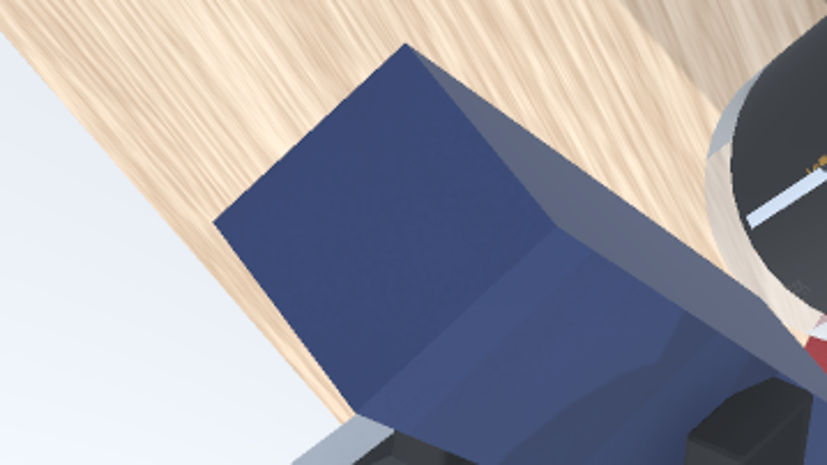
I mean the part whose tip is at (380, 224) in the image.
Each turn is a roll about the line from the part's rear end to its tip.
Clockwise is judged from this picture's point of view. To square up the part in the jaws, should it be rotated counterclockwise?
Yes

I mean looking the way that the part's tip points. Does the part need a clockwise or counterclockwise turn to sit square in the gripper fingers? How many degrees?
Clockwise, 26 deg

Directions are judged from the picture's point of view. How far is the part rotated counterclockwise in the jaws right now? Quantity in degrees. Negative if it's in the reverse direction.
-26

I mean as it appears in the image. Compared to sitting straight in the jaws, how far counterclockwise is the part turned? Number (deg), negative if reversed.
-26
